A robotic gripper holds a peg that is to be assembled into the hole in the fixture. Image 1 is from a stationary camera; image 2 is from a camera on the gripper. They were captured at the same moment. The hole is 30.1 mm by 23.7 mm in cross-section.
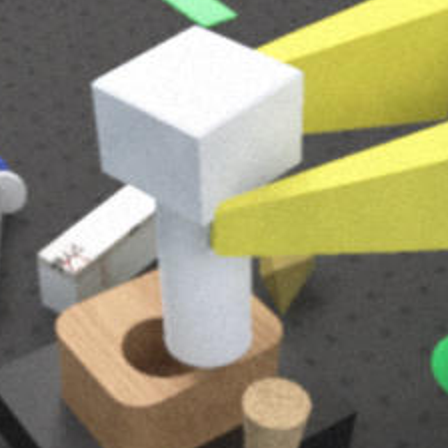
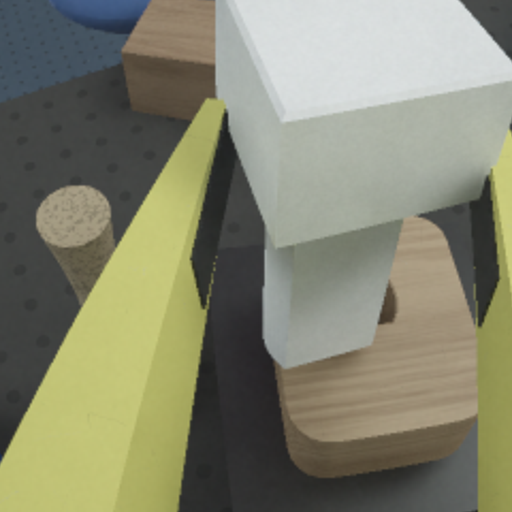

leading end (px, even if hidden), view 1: x=208, y=338
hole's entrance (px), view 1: x=164, y=346
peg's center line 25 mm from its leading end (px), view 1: x=206, y=283
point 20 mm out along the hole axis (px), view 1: x=165, y=304
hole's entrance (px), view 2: x=344, y=301
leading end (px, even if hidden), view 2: x=318, y=332
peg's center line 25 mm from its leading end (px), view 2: x=325, y=280
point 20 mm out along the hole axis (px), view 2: x=348, y=264
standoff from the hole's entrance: 0.0054 m
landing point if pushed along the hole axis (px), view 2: x=317, y=341
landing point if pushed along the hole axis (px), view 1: x=208, y=349
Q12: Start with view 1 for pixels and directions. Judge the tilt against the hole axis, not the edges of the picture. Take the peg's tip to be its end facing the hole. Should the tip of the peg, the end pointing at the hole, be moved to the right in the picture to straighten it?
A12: No
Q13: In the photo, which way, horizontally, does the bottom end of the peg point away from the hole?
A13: Right
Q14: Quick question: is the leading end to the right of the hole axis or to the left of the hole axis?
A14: right
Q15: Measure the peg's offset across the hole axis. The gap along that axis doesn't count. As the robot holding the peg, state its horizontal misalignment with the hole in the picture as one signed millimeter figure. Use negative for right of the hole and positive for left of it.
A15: -15.1 mm
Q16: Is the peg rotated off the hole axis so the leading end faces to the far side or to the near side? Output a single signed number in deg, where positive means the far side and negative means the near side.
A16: 0
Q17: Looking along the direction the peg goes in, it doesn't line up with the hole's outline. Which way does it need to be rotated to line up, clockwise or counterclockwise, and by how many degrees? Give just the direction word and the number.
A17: clockwise 10
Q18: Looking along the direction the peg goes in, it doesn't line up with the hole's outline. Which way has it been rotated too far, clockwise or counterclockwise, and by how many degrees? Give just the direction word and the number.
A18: counterclockwise 10
